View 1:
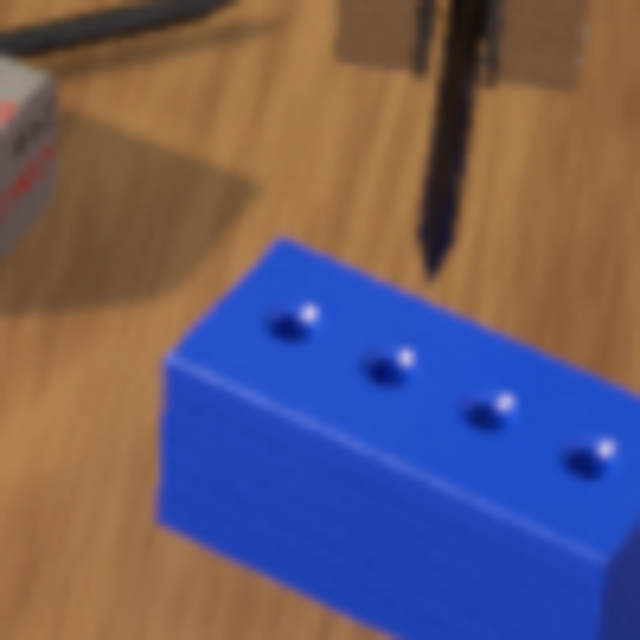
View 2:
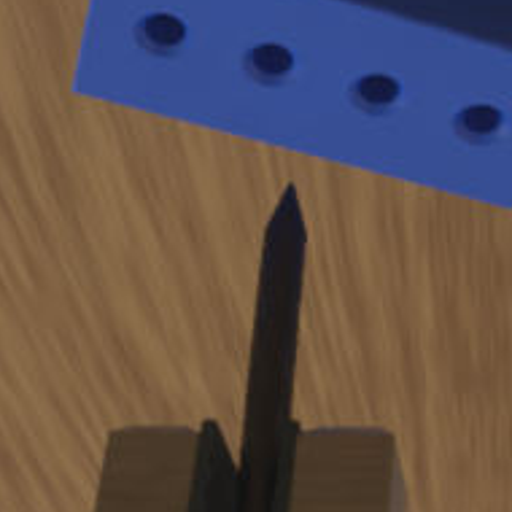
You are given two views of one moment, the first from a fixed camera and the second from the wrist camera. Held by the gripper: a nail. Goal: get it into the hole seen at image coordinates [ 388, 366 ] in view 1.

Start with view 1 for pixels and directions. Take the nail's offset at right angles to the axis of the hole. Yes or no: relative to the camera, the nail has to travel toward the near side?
No

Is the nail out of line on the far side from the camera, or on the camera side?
On the camera side, 3.1 mm.

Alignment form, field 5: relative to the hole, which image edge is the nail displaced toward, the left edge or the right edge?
Right edge

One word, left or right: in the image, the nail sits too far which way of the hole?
right

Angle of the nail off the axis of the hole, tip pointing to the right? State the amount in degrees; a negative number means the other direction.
-2

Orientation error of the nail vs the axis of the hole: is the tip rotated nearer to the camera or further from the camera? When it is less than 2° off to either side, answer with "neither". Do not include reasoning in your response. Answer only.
neither
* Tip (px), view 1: (430, 282)
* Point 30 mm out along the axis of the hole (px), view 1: (403, 179)
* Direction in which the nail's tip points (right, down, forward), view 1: [-0.03, 0.83, 0.55]
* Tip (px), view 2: (291, 184)
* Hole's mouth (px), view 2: (271, 65)
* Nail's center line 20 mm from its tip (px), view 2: (275, 326)
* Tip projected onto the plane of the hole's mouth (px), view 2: (309, 81)
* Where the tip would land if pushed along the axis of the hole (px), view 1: (421, 387)

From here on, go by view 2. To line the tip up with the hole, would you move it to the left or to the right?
Left

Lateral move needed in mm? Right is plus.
-4.9 mm

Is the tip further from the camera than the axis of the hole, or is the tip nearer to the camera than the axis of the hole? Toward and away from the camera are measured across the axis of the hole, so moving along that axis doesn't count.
Further

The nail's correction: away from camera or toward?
Toward the camera.

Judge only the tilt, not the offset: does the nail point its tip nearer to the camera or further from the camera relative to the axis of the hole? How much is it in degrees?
1° further
